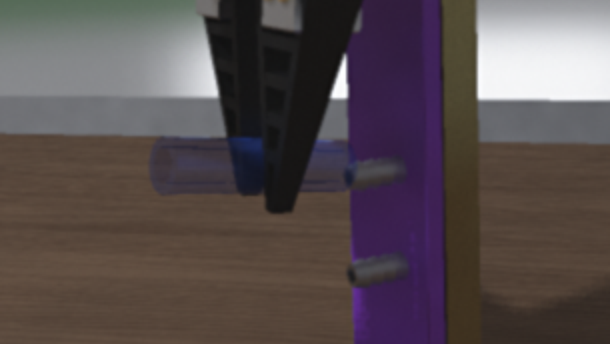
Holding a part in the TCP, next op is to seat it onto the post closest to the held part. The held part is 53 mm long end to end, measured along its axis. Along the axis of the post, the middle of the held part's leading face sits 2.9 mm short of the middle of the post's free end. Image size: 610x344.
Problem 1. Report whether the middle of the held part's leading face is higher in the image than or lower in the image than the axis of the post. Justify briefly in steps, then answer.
Leading end at [341, 166], post at [349, 177]
Gap along the axis ≈ 2.9 mm
Pushed straight on, it lands at [351, 164]
Its miss has a component of 12.7 px up in the image
Scale that way ≈ 3.79 px/mm
Offset = 12.7 / 3.79 = 3.4 mm
So: higher
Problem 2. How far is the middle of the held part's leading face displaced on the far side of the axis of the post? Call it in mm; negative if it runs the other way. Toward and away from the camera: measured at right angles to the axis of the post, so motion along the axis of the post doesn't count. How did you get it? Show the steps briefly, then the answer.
Leading end at [341, 166], post at [349, 177]
Gap along the axis ≈ 2.9 mm
Pushed straight on, it lands at [351, 164]
Its miss has a component of 4.8 px closer to the camera
Scale that way ≈ 1.77 px/mm
Offset = 4.8 / 1.77 = 2.7 mm
So: -2.7
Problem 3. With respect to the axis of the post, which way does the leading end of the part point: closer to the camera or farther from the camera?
farther
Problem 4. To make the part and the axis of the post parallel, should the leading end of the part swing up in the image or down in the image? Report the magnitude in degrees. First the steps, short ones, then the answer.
Leading end at [341, 166]
50 mm back along its center line: [175, 165]
If it were straight, that would be at [159, 195]
The difference has a component of 26.0 px up in the image
At about 4.26 px/mm, that's 26.0 / 4.26 = 6.1 mm
Its rear end leans asin(6.1 / 50) = 7° that way, so its leading end points down in the image
So: up, 7°
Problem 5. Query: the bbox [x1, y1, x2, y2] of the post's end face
[343, 166, 354, 189]
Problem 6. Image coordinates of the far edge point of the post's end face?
[343, 178]
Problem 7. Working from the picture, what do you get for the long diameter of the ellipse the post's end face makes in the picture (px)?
24 px
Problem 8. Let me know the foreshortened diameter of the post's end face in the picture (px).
11 px
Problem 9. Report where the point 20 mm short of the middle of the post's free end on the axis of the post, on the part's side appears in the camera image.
[281, 189]
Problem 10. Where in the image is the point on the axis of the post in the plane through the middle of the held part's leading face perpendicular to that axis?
[339, 179]
